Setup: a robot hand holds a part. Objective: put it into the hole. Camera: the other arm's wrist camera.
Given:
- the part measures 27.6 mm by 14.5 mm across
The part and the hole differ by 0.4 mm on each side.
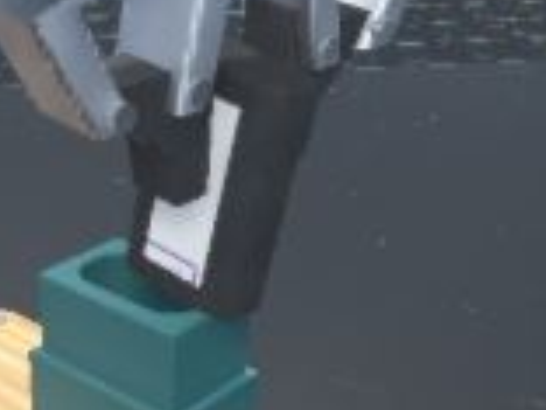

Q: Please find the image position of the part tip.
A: (191, 283)
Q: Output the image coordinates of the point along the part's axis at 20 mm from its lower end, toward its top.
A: (212, 187)
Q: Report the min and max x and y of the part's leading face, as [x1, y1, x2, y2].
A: [128, 249, 255, 319]
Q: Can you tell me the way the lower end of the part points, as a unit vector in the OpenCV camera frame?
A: [-0.17, 0.83, 0.54]
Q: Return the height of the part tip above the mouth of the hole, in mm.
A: 3.9
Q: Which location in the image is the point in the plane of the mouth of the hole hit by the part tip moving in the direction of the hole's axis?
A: (190, 301)
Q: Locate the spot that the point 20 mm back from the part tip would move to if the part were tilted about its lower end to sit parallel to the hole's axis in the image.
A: (195, 183)
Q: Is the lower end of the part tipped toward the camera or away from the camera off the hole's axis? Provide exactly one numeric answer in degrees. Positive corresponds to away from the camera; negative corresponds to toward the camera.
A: 2
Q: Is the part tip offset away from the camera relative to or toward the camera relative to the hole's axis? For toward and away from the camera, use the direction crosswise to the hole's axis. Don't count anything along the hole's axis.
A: toward
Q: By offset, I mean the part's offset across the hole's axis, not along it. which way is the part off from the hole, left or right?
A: right
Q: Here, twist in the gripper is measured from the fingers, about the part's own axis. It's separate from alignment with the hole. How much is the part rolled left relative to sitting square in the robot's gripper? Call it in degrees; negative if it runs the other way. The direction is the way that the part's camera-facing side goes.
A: -8
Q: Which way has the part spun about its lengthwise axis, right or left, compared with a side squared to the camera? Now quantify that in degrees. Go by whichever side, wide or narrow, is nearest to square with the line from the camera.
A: 33° left
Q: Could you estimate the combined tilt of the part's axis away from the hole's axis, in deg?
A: 9
